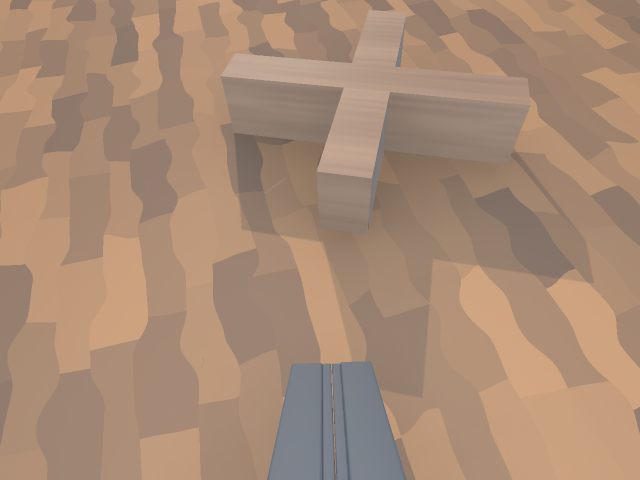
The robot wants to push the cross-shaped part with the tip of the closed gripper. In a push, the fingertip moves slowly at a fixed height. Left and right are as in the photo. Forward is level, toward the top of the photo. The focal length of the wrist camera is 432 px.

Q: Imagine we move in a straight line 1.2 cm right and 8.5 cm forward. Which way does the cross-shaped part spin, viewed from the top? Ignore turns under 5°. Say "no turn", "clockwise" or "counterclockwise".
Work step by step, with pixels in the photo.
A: The push goes from (332, 382) to (361, 147).
In the photo, it goes mostly up.
The center of mass is at (368, 107). Projected to the push's height, it's at (367, 115).
The push's line passes through the center of mass.
Pushing up, through the center of mass, slides it with almost no turn.
Answer: no turn
